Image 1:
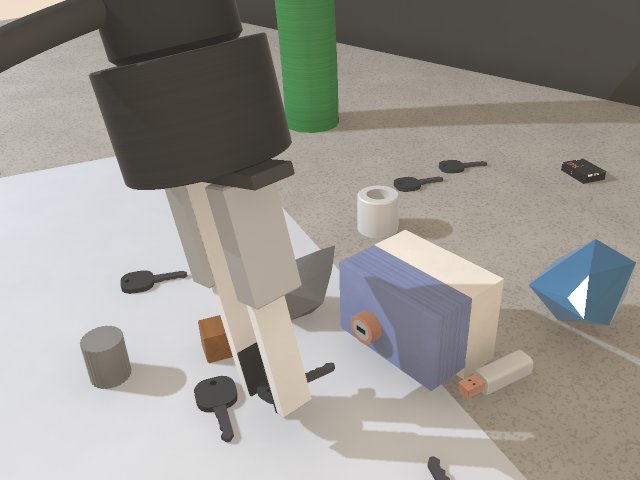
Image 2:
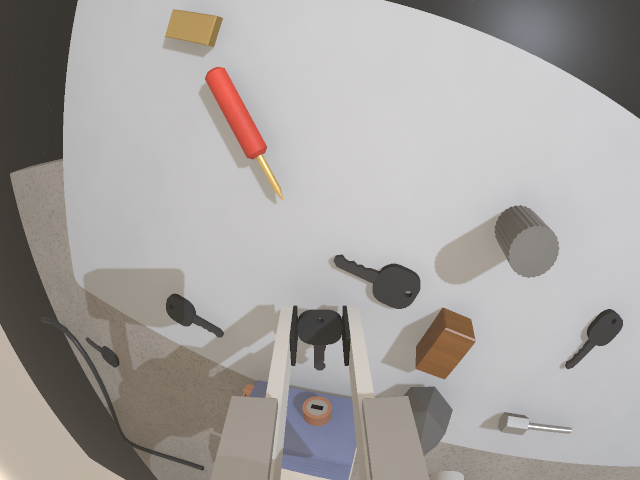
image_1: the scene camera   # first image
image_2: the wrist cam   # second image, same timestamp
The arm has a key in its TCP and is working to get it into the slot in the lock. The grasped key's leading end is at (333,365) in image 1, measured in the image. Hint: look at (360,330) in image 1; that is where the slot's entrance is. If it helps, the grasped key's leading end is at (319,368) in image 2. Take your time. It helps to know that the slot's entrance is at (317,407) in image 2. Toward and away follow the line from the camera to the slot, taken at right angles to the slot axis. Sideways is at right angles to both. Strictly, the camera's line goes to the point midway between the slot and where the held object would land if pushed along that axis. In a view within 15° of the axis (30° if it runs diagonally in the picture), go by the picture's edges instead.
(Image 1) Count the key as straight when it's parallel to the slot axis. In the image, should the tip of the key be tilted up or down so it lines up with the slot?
up

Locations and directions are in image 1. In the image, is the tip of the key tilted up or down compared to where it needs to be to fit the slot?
down

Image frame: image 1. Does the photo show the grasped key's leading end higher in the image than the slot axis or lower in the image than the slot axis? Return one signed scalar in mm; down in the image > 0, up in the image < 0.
9.1

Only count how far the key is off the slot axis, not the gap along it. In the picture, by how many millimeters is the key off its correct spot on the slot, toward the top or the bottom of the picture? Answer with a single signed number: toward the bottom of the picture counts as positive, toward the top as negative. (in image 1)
+9.1 mm

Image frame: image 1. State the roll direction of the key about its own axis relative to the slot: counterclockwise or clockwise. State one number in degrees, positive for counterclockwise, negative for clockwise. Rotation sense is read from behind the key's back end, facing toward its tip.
14

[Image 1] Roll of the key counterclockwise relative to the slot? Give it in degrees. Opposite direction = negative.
14

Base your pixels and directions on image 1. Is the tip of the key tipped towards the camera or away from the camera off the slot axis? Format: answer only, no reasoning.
Away

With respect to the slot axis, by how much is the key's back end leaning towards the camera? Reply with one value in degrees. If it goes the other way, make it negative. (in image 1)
4

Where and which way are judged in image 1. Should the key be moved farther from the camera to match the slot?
No

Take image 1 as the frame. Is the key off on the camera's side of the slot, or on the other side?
the other side
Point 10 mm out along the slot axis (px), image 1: (347,337)
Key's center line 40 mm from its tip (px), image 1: (274,391)
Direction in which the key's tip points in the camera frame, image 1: [0.79, -0.22, 0.57]
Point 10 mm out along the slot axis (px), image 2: (317,397)
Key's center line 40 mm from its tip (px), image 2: (320,321)
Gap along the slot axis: 22.1 mm
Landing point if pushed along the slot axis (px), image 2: (319,392)
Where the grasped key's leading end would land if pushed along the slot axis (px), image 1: (362,347)

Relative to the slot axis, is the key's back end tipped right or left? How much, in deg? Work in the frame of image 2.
0°
